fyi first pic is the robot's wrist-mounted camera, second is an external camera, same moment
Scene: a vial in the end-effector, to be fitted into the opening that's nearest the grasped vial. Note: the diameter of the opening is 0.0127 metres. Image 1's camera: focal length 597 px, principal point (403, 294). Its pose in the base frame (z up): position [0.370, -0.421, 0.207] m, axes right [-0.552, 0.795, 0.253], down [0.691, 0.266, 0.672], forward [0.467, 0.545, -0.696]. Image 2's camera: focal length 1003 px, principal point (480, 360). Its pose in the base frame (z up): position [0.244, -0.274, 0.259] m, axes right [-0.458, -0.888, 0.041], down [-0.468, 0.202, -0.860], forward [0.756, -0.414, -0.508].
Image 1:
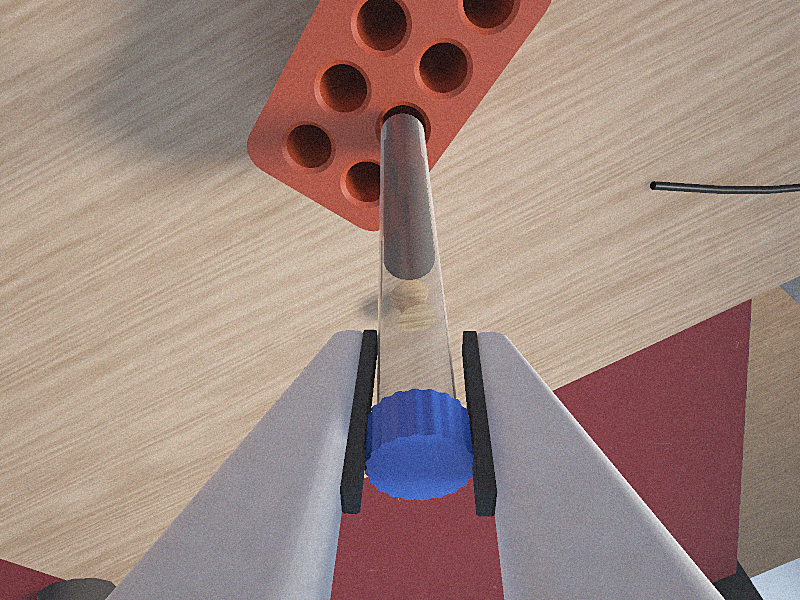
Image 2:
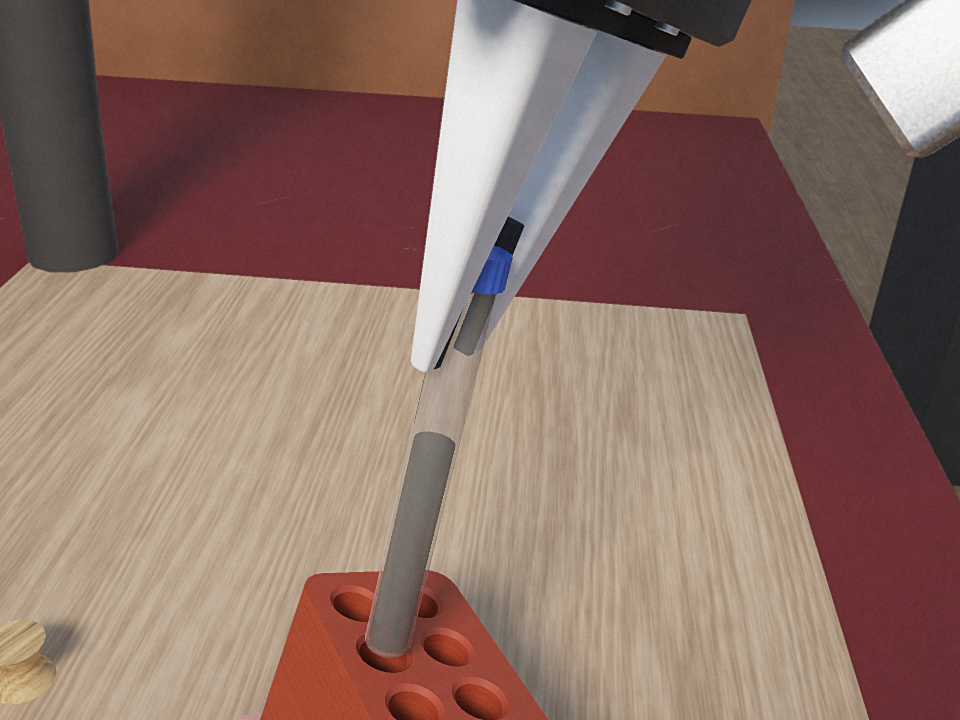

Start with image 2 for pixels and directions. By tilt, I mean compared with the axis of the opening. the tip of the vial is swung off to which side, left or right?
right
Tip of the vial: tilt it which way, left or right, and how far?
6° to the left
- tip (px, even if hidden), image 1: (402, 133)
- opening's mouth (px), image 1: (403, 129)
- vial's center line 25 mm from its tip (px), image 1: (404, 176)
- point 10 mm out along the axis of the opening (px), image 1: (402, 141)
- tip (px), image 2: (386, 644)
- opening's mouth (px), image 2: (384, 651)
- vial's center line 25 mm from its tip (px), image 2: (406, 562)
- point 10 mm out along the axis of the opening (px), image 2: (396, 621)
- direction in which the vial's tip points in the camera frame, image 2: [-0.22, 0.91, 0.35]
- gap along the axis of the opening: 2.3 mm
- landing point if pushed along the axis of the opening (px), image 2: (384, 651)
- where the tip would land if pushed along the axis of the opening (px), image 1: (402, 130)
